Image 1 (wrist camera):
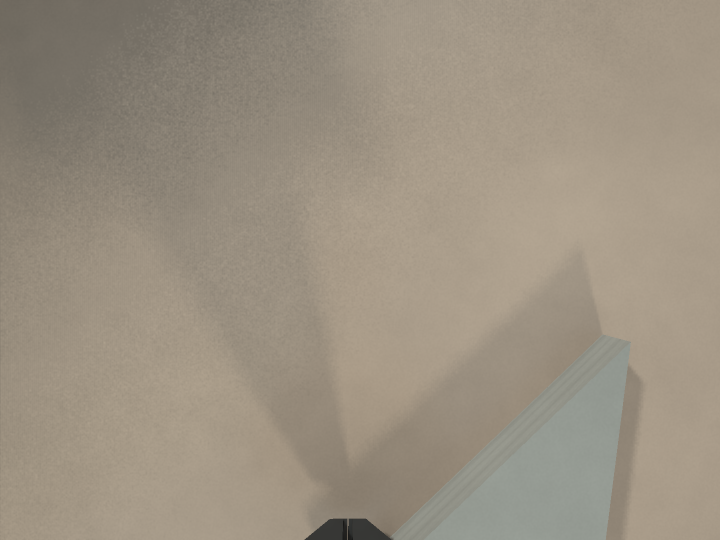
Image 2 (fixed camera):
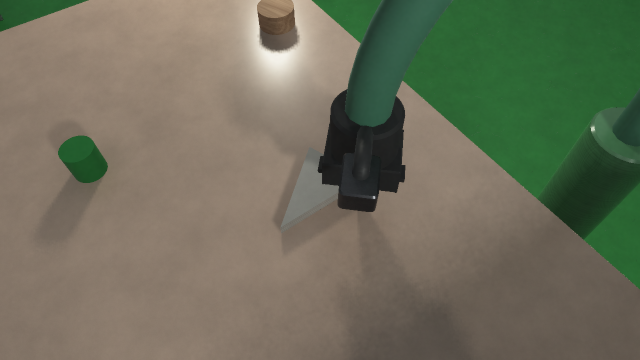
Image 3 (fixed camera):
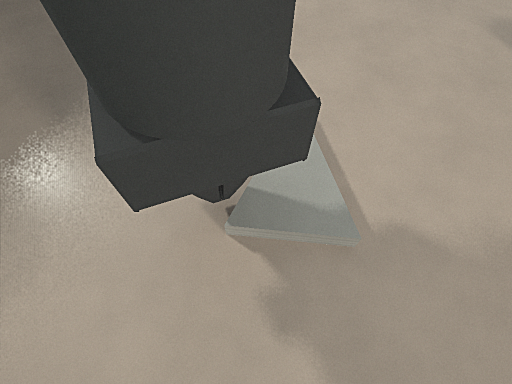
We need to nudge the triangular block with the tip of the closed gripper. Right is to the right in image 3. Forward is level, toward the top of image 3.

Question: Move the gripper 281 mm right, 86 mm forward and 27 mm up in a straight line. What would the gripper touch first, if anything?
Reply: The triangular block
